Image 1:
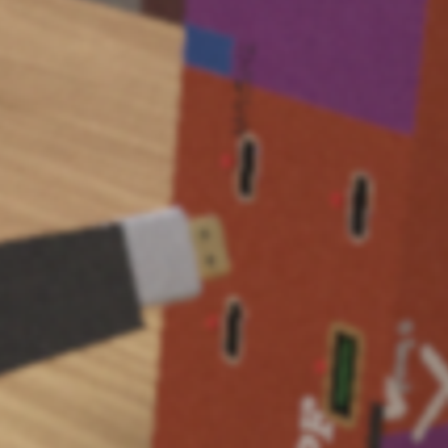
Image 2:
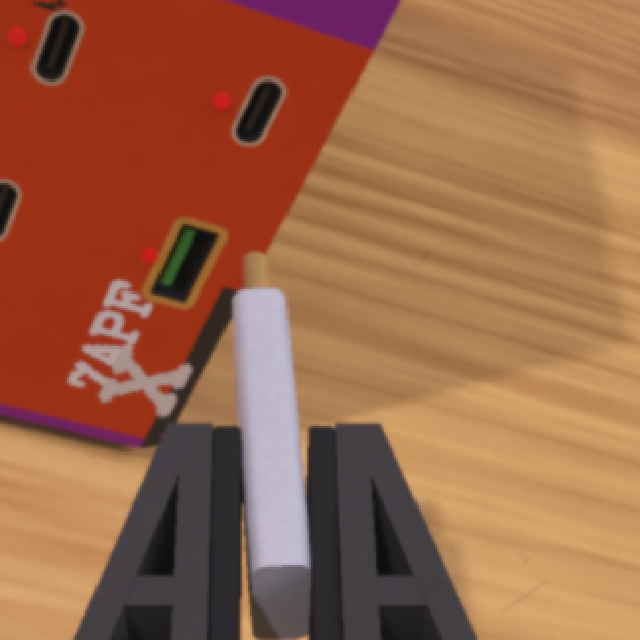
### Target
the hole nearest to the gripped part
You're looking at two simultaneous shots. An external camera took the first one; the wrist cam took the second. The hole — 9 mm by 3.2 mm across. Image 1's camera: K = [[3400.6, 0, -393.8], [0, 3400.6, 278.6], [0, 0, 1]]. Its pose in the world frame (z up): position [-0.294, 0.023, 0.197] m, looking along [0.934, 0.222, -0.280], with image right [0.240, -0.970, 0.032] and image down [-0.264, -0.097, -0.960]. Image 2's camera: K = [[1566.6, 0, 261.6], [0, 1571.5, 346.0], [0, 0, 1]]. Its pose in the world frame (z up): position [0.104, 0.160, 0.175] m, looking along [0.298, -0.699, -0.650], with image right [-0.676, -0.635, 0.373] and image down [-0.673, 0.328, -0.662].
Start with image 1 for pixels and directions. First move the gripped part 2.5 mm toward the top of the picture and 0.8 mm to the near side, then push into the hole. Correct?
Not yet. Tilt the gripped part's back end 3 degrees toward the top of the picture and 3 degrees to the far side, pivoting on its leading end. Twist it 22 degrees clockwise, as seen from its back end. Then make that move, and push it straight in.
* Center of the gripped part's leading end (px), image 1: [219, 245]
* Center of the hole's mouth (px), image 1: [359, 207]
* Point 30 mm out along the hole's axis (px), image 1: [192, 230]
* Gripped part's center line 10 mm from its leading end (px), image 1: [164, 257]
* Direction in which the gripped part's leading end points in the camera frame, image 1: [0.83, -0.16, 0.53]
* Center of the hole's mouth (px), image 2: [258, 111]
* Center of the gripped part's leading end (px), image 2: [254, 278]
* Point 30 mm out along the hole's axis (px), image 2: [263, 294]
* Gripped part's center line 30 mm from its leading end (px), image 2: [274, 517]
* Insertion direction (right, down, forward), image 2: [-0.02, -0.71, 0.71]
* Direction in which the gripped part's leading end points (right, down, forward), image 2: [-0.06, -0.74, 0.67]
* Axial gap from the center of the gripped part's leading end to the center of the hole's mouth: 25.0 mm
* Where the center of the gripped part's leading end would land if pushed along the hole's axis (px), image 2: [250, 129]
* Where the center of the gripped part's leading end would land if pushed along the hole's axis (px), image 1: [358, 225]
